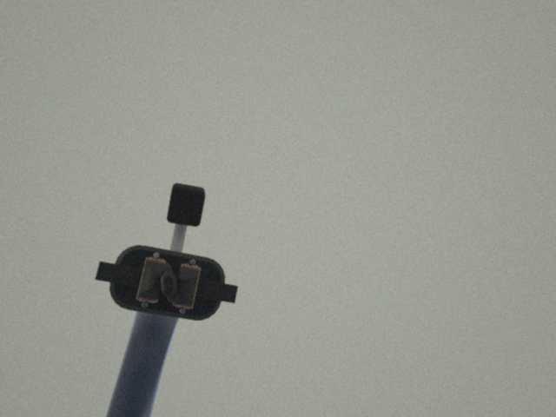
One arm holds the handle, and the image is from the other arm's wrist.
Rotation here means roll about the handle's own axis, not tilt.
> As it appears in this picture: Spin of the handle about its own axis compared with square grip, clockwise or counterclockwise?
counterclockwise
